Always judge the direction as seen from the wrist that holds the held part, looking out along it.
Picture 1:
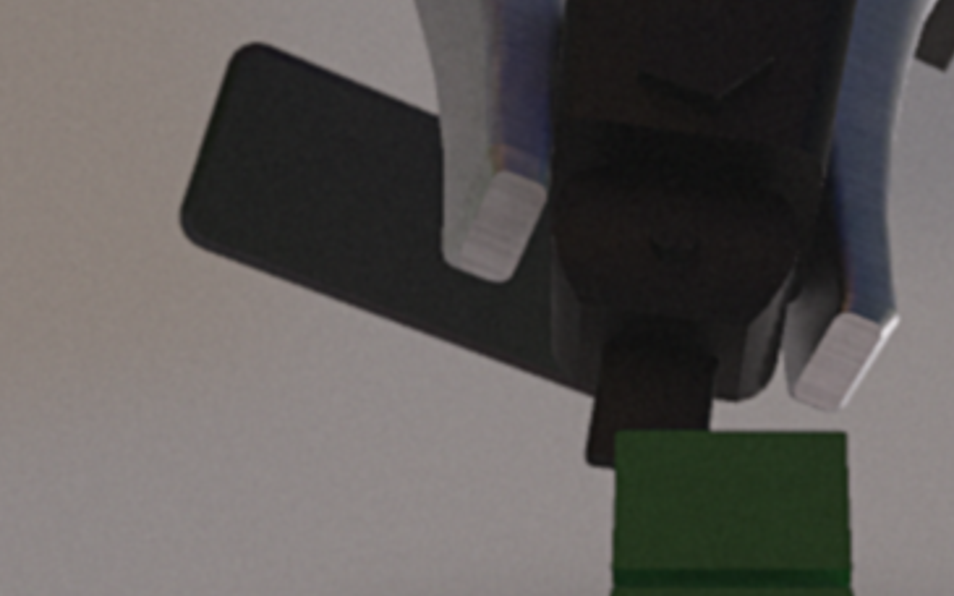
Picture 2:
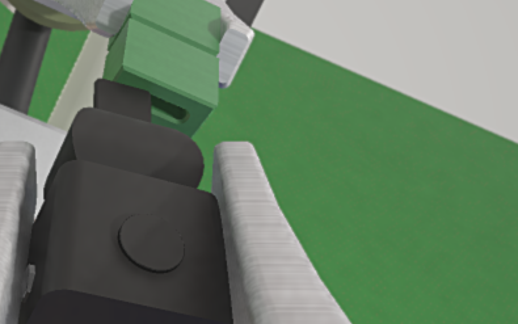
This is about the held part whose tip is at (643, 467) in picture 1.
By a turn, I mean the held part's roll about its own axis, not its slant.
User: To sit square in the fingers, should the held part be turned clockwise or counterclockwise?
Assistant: counterclockwise
